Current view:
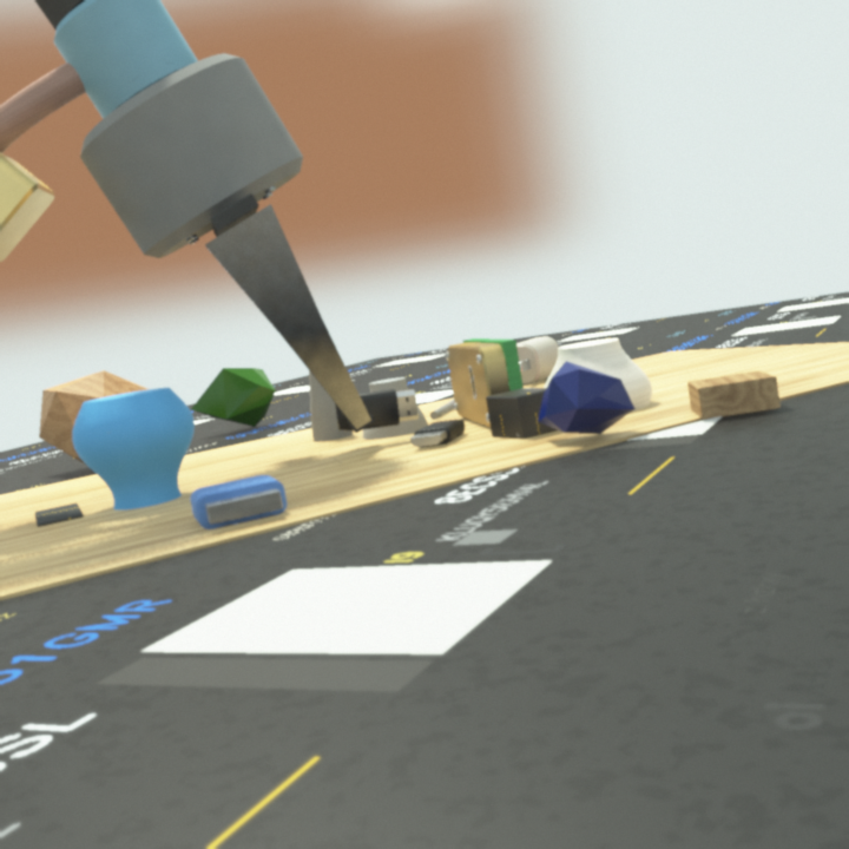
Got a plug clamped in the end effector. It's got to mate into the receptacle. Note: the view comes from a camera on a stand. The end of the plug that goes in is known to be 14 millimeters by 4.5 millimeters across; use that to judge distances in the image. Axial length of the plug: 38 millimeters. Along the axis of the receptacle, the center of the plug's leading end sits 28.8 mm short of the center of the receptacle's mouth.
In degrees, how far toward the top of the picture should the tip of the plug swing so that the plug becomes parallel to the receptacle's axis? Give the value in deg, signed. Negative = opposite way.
3
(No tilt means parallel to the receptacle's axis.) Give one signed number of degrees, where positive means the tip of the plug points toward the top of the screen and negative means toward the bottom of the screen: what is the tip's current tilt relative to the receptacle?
-3
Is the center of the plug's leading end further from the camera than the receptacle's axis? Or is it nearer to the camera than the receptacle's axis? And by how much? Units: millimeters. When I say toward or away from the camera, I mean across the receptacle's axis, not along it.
Can't tell exactly from this view: probably between 7.0 mm nearer and 5.0 mm further. I'd look again from closer, or from another side.
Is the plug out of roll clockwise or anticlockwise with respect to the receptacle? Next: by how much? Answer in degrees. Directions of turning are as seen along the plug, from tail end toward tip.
3° clockwise
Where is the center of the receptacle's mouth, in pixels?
[472, 382]
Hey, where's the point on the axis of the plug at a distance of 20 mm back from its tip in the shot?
[374, 409]
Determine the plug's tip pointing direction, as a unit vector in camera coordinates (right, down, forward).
[0.98, -0.13, 0.15]
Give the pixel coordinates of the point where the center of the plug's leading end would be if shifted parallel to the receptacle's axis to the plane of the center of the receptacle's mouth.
[474, 393]
